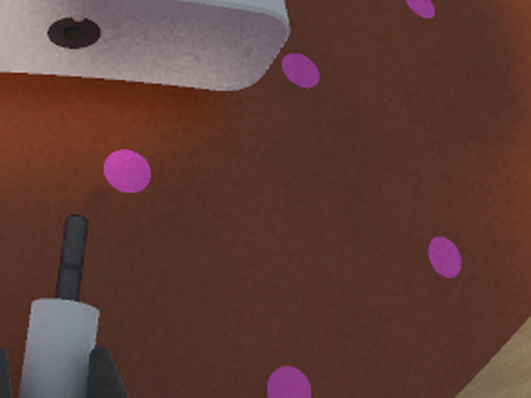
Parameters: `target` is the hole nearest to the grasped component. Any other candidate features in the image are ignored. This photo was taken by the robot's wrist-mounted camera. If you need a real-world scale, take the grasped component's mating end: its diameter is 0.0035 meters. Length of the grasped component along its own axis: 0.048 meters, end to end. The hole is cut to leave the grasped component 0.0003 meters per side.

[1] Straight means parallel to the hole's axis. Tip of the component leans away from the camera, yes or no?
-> No

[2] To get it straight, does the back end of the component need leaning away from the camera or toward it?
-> Toward the camera

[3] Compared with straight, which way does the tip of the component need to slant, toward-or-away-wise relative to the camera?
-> Away from the camera

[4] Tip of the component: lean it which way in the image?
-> Left
